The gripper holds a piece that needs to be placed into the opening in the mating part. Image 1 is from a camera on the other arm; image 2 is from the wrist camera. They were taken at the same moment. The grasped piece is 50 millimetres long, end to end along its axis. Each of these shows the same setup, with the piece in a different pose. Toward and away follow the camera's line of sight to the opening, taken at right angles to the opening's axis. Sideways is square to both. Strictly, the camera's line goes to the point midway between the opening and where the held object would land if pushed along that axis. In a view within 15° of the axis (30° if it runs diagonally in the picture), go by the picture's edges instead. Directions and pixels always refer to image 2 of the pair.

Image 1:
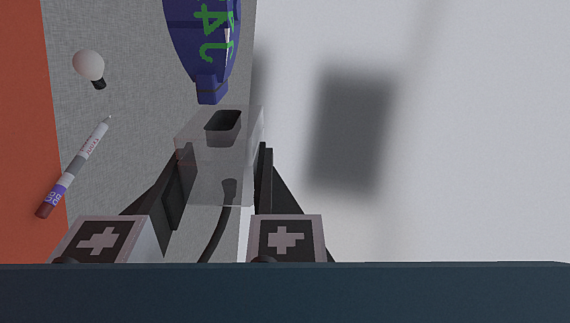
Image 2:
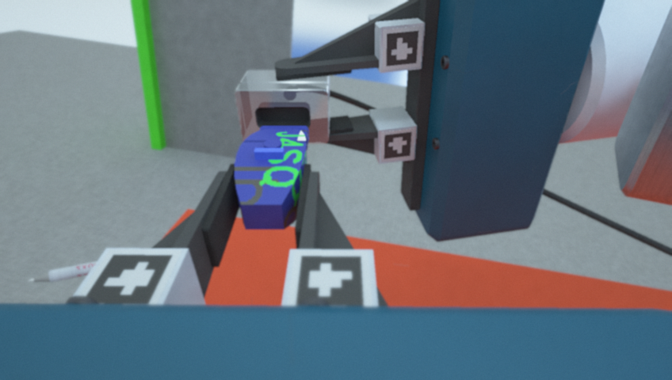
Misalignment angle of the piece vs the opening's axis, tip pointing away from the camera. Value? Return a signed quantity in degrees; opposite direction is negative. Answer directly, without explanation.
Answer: 0
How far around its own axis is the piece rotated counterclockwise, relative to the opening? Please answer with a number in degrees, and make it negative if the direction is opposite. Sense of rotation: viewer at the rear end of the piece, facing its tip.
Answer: 0
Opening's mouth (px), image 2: [283, 118]
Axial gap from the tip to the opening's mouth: 7.9 mm

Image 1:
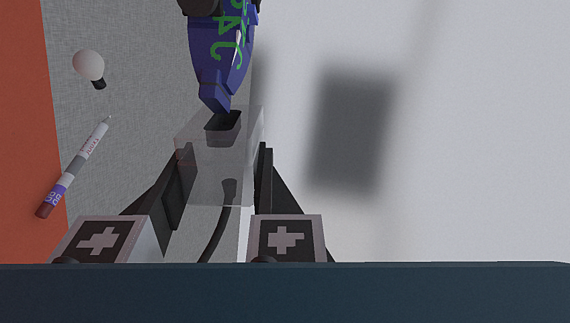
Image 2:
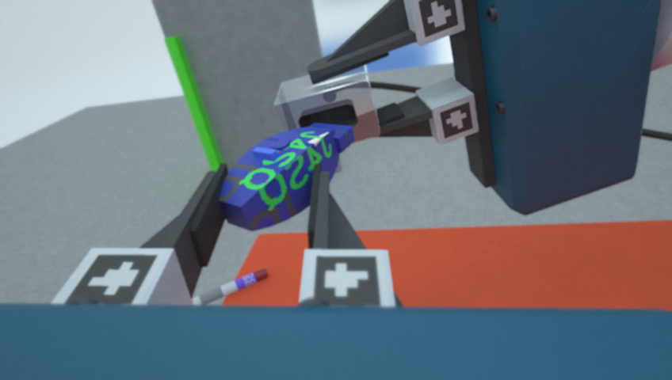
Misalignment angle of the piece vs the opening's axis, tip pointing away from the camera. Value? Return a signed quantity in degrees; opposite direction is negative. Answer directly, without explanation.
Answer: -9
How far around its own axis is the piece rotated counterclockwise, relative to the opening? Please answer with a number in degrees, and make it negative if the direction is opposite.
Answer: -2
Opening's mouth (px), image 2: [327, 121]
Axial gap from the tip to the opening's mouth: 4.9 mm

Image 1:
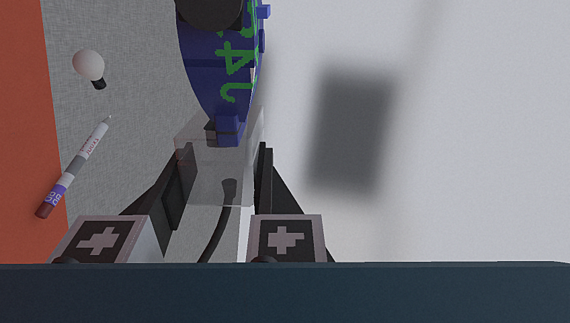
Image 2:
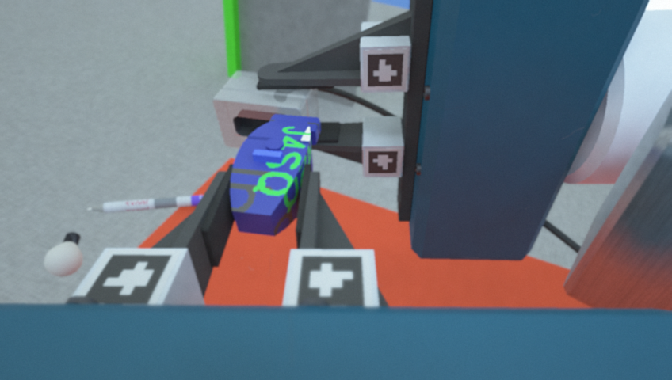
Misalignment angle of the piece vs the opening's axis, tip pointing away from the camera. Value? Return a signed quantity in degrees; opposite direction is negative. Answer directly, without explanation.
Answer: 2
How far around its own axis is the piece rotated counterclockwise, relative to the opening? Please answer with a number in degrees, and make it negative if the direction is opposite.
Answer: 0
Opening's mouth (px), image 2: [259, 128]
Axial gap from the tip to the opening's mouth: 1.5 mm
